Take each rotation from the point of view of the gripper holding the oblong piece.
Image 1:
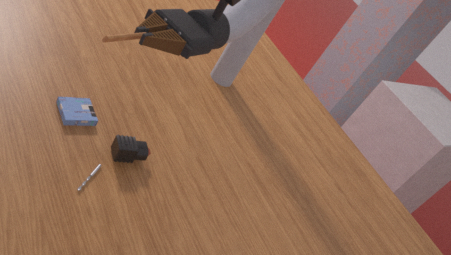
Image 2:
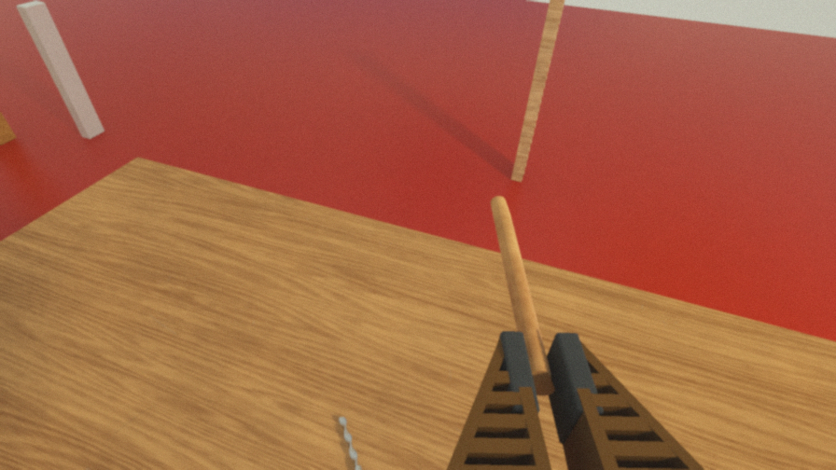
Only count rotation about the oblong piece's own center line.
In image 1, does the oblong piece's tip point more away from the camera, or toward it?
Toward
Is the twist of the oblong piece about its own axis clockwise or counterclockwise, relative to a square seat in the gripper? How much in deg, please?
Counterclockwise, 24°
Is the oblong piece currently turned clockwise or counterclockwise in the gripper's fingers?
Counterclockwise
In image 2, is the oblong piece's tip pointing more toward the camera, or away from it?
Away
